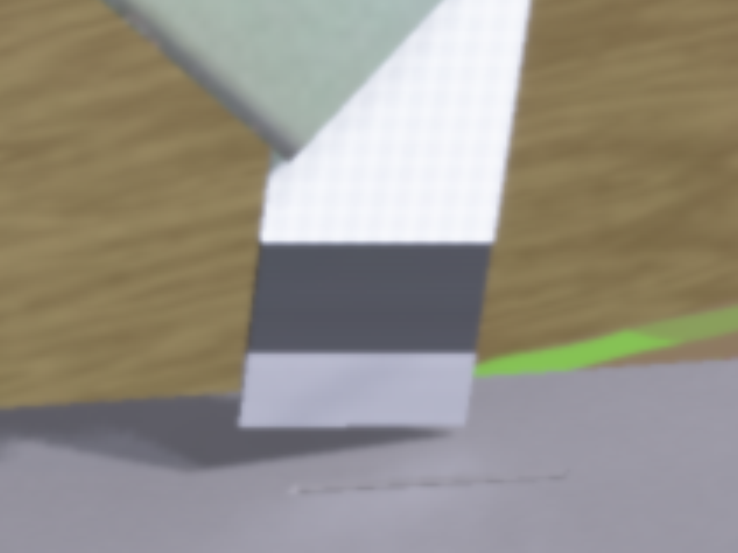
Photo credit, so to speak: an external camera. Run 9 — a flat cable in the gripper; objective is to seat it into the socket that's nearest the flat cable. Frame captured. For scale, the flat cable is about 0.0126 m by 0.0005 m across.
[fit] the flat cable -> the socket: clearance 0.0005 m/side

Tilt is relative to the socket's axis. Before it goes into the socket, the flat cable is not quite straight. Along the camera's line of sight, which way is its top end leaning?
Toward the camera
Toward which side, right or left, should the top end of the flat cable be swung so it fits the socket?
left
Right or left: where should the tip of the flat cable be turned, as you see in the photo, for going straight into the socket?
right
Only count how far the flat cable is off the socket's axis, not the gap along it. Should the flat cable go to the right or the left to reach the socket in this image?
The right
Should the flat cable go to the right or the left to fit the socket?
It should go to the right.
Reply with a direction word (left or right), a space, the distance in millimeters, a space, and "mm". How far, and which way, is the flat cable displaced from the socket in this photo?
left 3.6 mm
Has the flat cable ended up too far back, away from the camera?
Yes
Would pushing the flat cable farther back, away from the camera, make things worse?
Yes
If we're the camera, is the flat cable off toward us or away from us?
away from us
